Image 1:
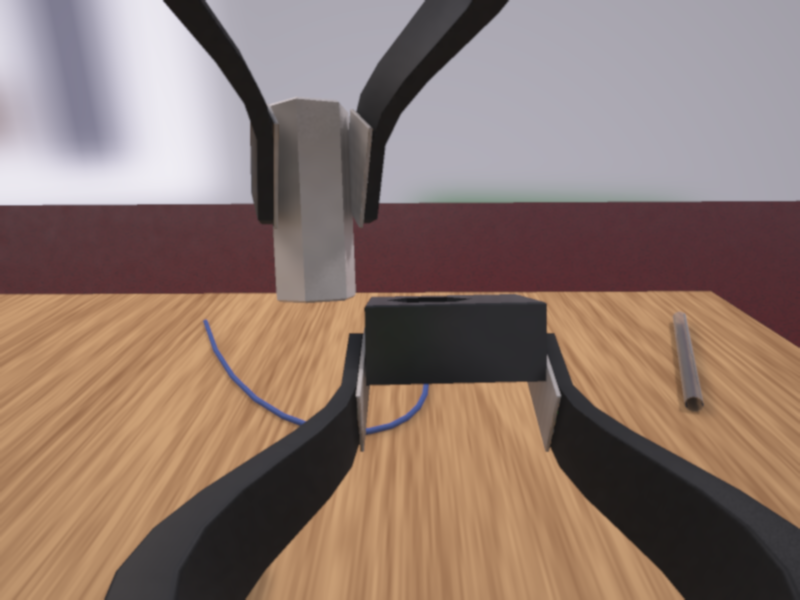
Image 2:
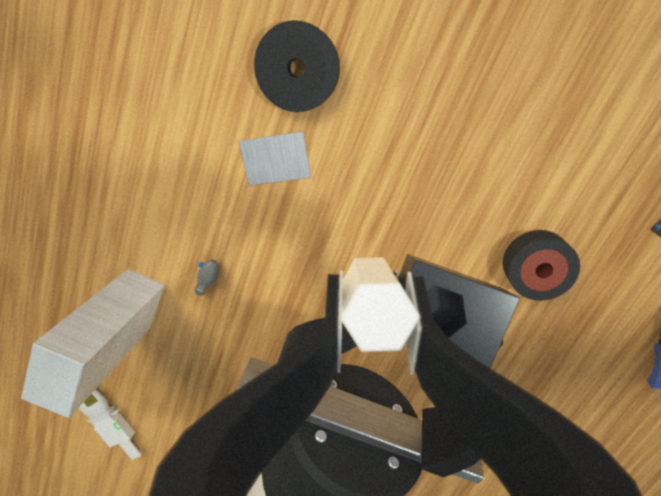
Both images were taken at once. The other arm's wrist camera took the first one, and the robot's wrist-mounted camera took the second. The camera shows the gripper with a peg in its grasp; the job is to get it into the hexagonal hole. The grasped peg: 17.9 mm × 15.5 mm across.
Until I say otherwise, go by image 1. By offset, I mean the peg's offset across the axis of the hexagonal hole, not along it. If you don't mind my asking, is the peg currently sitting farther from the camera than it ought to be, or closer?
farther
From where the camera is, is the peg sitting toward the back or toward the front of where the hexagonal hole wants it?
back
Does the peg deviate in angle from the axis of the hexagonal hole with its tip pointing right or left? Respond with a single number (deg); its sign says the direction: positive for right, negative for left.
0.8
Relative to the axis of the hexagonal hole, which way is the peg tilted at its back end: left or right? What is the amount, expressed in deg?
Left, 0.8°
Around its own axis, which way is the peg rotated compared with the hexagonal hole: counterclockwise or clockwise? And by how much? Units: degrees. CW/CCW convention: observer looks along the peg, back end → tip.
Counterclockwise, 21.9°
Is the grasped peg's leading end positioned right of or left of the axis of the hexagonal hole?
Left
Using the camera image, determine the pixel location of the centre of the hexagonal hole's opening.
(429, 299)
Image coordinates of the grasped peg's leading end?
(317, 299)
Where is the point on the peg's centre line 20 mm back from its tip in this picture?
(313, 209)
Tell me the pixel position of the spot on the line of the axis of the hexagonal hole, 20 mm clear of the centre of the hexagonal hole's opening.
(427, 208)
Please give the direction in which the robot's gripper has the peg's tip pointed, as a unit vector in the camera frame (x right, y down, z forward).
[0.03, 1.00, 0.08]
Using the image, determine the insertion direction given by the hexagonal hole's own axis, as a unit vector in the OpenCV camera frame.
[0.02, 1.00, 0.07]
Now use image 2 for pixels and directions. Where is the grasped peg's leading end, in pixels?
(369, 281)
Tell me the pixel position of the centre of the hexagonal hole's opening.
(439, 313)
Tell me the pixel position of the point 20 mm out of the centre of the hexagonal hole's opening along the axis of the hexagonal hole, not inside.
(456, 332)
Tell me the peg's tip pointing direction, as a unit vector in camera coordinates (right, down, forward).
[0.01, -0.12, 0.99]
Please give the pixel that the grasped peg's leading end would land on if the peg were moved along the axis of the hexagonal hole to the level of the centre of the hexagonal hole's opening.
(369, 281)
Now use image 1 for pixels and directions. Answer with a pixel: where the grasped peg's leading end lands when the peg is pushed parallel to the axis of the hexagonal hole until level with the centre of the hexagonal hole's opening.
(317, 301)
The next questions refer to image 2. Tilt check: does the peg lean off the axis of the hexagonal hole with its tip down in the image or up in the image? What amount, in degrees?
Up, 0.6°
